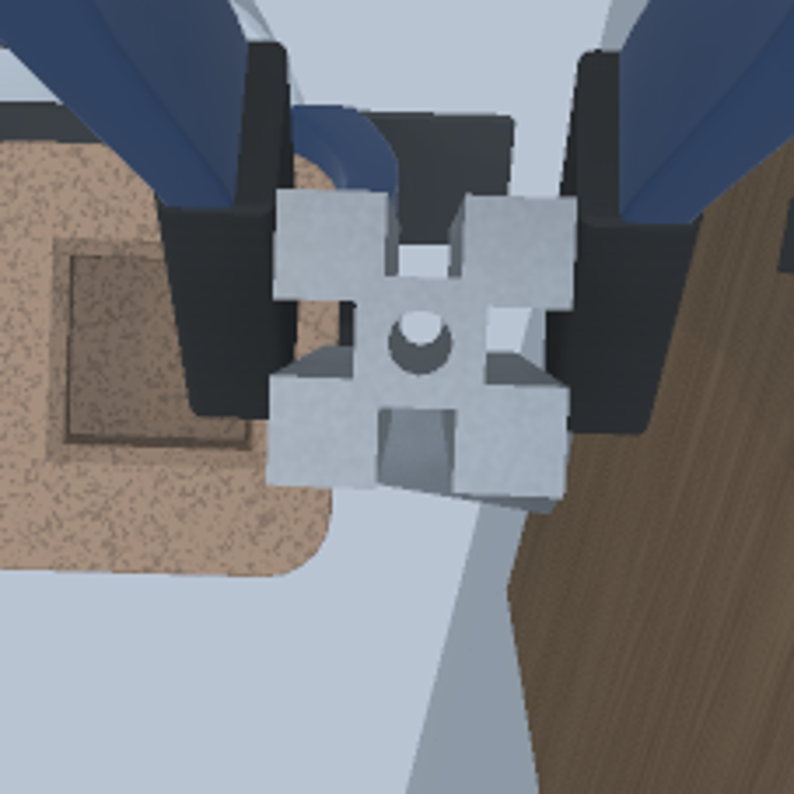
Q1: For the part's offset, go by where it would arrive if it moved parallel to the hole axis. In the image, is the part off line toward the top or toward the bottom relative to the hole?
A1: Toward the top
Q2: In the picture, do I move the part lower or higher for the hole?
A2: Move it lower in the picture.
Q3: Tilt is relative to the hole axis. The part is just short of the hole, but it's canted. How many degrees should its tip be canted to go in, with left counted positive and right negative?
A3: +7°
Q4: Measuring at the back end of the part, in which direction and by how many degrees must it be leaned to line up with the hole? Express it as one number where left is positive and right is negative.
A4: -7°
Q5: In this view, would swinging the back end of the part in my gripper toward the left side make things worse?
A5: Yes
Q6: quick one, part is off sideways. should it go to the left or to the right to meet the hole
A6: to the left
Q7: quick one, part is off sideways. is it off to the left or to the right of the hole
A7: to the right
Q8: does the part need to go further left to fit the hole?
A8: yes
